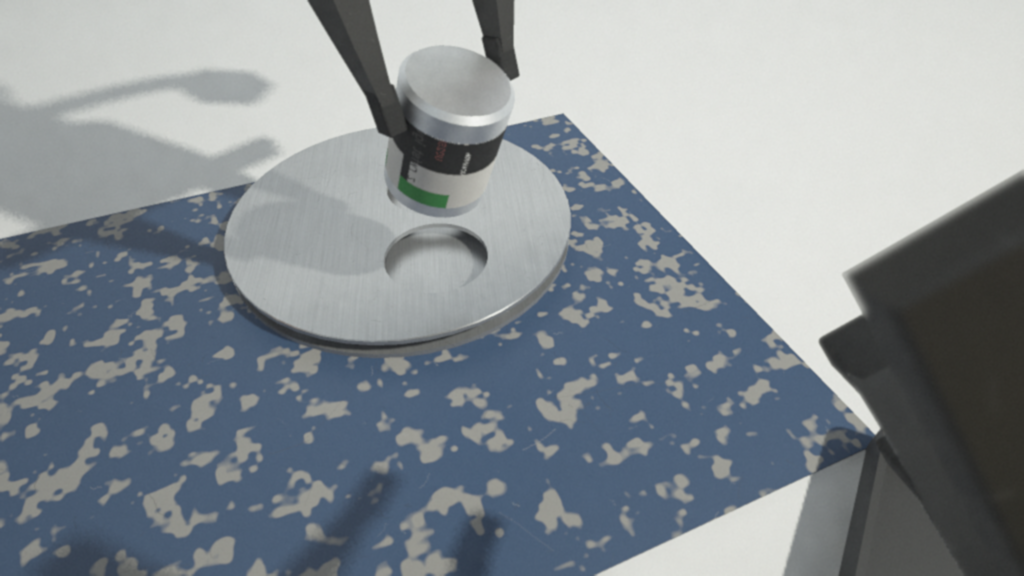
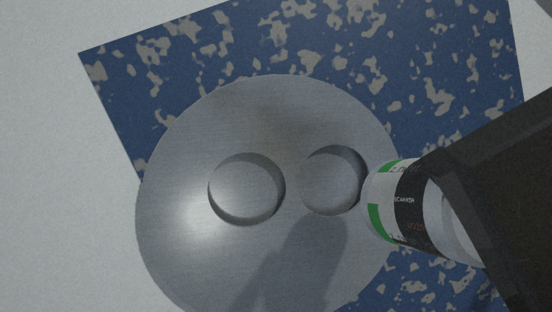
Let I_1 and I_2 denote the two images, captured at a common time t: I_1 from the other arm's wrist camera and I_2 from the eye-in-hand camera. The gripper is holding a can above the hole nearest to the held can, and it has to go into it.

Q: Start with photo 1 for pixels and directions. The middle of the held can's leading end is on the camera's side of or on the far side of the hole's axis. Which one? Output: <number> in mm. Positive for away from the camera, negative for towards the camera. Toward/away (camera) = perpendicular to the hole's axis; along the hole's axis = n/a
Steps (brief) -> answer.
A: Photo 1: leading end at (434, 182), hole at (436, 256)
Photo 2: leading end at (392, 200), hole at (333, 181)
Let g be the gap along the axis, d the offset away from photo 1's camera, and s the offset to the right in photo 1
s ≈ 2.7 mm
In photo 1 it looks 28.9 mm out along the axis: 0.75 g + 0.66 d = 28.9
In photo 2 it looks 27.4 mm out along the axis: 0.42 g - 0.64 d - 0.64 s = 27.4
Solving: g = 49.8 mm, d = -12.8 mm
Answer: -12.8
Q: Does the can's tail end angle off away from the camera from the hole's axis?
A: no
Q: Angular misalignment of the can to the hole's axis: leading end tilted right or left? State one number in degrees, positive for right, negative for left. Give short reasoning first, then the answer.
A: Leading end at (434, 182)
30 mm back along its center line: (448, 123)
If it were straight, that would be at (427, 112)
The difference has a component of 19.6 px right
At about 2.82 px/mm, that's 19.6 / 2.82 = 7.0 mm
Its tail end leans asin(7.0 / 30) = 13° that way, so its leading end points left
Answer: -13
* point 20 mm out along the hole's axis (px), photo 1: (432, 222)
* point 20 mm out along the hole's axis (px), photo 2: (345, 191)
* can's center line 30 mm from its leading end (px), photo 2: (443, 205)
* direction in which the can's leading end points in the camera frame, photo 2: [-0.33, 0.07, 0.94]
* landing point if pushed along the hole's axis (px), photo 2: (352, 175)
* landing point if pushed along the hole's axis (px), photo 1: (443, 274)
